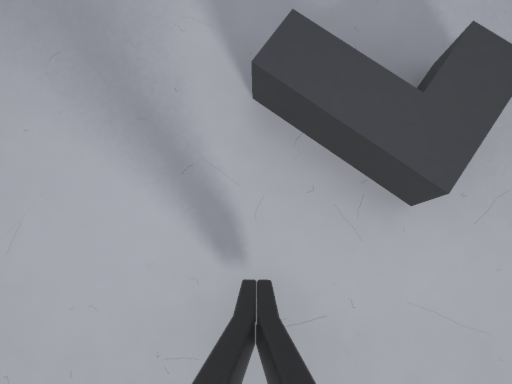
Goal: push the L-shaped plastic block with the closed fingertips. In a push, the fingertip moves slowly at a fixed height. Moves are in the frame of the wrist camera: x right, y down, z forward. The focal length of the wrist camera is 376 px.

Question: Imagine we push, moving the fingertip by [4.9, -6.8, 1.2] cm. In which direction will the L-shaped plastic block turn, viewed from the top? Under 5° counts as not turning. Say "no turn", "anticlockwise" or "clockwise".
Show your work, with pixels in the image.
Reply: The push goes from [256, 294] to [373, 123].
In the image, it goes mostly up.
The center of mass is at [385, 108]. Projected to the push's height, it's at [382, 112].
The push's line passes through the center of mass.
Pushing up, through the center of mass, slides it with almost no turn.
Answer: no turn

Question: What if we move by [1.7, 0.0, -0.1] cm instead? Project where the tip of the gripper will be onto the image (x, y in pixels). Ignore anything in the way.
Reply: [300, 295]

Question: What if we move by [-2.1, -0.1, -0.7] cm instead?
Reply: [199, 296]
